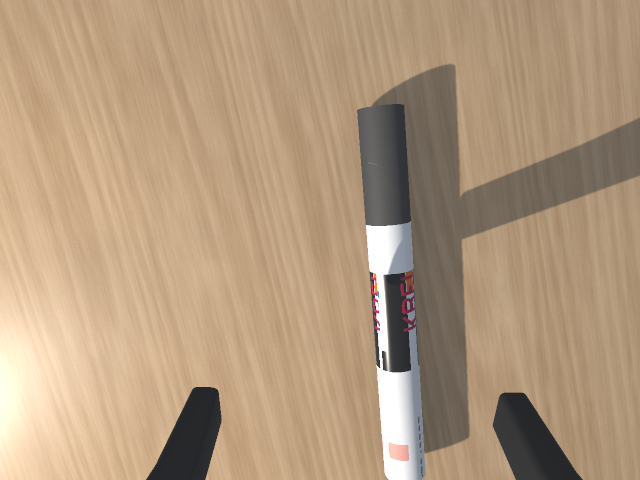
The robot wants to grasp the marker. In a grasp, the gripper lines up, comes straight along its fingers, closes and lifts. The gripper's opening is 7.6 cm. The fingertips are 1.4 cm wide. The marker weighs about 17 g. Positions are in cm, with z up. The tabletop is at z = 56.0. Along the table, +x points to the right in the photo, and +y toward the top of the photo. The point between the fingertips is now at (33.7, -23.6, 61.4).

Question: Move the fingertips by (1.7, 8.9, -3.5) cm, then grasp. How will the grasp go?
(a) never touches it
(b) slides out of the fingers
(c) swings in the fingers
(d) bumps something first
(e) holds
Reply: a

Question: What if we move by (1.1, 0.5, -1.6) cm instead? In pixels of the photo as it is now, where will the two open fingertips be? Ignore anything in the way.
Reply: (268, 365) and (515, 369)
